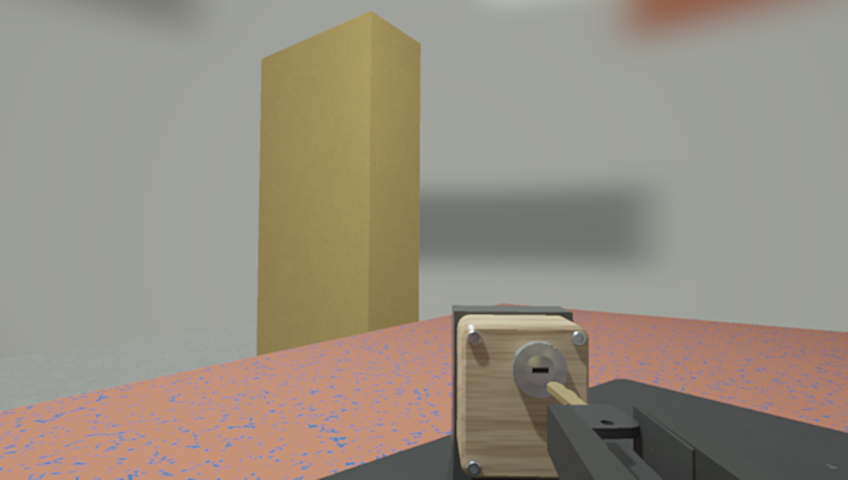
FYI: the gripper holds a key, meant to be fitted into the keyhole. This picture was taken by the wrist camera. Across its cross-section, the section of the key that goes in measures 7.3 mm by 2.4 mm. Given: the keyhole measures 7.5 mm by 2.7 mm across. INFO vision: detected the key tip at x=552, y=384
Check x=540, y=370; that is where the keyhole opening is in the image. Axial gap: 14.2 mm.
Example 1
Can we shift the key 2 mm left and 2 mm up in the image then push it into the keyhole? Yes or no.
No. Tilt the key's rear end 6.3° left, pivoting on its tip. Then make that move, and slide it straight in.
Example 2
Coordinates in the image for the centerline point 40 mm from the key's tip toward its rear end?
x=602, y=424
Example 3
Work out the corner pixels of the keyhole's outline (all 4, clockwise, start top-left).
x=531, y=367, x=548, y=367, x=548, y=373, x=531, y=373
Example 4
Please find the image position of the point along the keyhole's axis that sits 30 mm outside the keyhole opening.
x=560, y=392
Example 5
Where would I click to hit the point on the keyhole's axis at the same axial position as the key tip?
x=549, y=380
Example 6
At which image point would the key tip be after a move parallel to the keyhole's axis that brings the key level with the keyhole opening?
x=543, y=374
